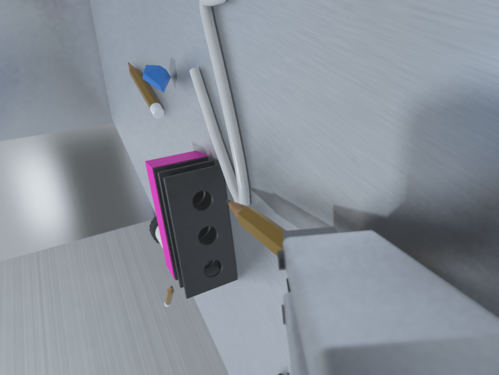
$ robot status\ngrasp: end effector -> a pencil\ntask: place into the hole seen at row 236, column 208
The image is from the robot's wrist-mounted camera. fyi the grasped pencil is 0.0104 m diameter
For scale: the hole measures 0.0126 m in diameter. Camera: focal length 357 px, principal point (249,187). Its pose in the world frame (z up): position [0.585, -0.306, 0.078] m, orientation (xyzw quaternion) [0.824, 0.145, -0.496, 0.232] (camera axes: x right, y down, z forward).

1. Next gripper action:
Move the pencil 3 mm to the right and 36 mm toward the bottom of the picture. Then slide it straight in.
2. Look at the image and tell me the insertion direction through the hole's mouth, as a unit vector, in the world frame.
[-0.97, -0.24, 0.00]
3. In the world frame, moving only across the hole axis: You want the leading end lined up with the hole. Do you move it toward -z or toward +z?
+z
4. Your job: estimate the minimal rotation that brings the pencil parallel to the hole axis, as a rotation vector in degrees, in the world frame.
[0, 0, 2]
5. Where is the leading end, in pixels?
(226,200)
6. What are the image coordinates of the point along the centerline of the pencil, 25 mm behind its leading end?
(248,217)
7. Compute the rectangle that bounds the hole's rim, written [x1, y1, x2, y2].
[198, 226, 217, 245]
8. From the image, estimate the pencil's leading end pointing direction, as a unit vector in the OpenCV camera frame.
[-0.46, -0.28, 0.84]
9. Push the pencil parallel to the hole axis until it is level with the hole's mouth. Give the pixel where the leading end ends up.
(201,182)
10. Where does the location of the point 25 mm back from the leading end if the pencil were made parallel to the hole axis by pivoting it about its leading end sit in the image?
(248,215)
